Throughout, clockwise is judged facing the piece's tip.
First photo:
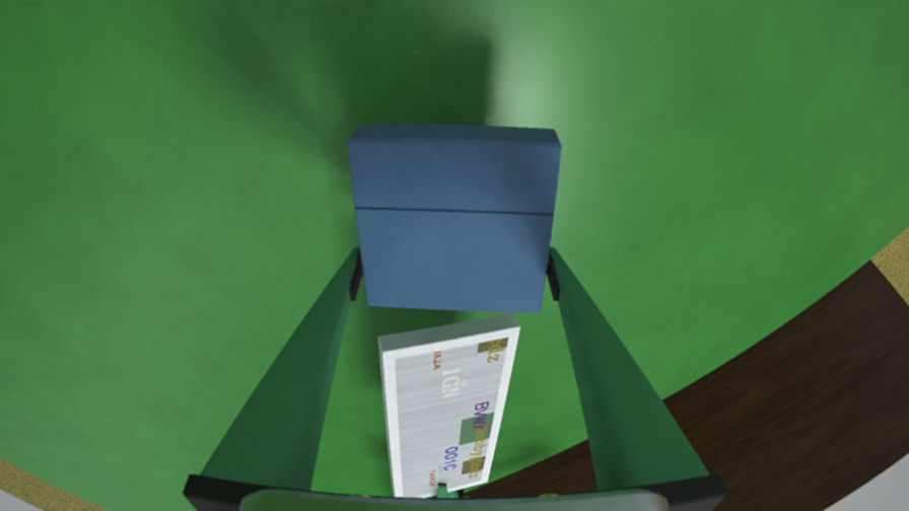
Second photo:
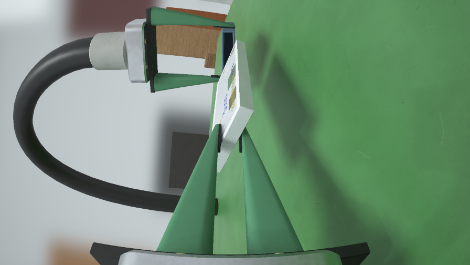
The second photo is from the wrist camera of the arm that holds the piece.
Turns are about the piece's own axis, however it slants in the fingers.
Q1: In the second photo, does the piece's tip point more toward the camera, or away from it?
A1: away
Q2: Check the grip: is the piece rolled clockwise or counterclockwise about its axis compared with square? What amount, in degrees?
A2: counterclockwise, 22°
